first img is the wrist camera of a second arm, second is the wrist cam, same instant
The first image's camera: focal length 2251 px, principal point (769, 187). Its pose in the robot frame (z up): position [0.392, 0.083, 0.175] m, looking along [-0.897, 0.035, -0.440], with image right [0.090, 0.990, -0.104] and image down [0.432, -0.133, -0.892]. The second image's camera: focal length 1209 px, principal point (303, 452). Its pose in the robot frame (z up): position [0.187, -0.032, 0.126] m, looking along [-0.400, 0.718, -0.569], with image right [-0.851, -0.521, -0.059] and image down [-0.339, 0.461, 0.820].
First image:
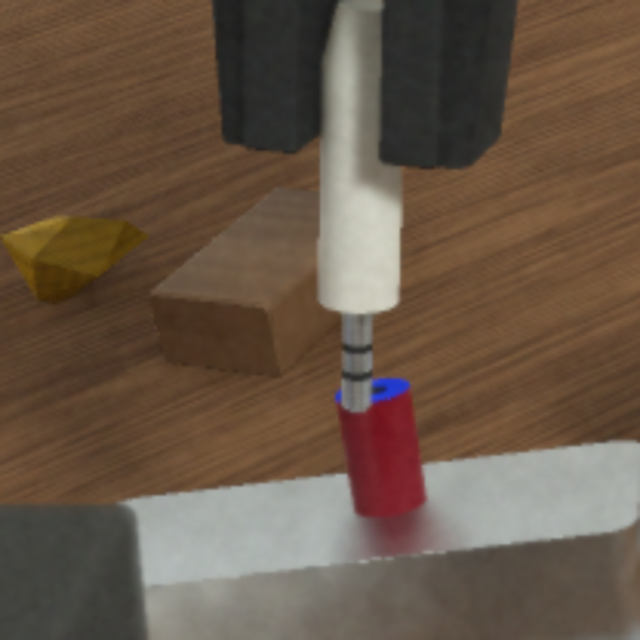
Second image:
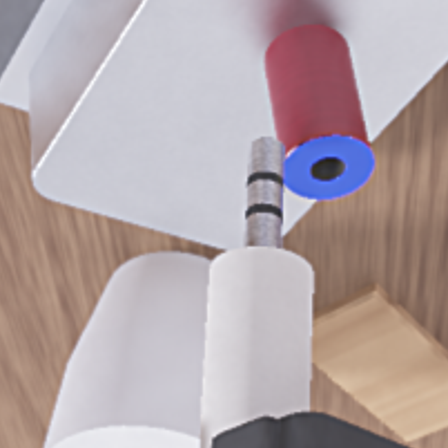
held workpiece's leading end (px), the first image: (356, 408)
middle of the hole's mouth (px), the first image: (372, 390)
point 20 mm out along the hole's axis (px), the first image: (347, 236)
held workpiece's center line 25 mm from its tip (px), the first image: (360, 211)
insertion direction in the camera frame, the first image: [0.11, 0.97, 0.22]
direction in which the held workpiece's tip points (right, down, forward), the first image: [-0.07, 0.96, 0.28]
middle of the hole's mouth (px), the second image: (327, 168)
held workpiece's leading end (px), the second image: (267, 144)
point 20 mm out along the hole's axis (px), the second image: (359, 336)
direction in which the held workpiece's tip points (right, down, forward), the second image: [0.03, -0.93, 0.36]
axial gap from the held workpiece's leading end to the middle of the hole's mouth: 0 mm
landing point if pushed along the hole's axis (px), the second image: (266, 140)
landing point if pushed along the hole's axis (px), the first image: (356, 411)

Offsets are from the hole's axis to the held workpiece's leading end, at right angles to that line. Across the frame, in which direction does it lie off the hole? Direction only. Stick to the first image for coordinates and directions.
left

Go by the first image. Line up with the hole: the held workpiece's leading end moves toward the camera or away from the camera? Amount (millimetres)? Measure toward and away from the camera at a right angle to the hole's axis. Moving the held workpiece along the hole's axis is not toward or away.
away, 8 mm

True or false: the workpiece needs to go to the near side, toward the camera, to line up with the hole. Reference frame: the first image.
False

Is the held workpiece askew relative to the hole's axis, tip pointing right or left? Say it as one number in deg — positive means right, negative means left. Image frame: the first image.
-9.5

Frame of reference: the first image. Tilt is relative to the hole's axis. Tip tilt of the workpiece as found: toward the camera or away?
As found, the tip is tilted 6.2° away from the camera.

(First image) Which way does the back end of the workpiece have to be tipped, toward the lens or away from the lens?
Away from the lens
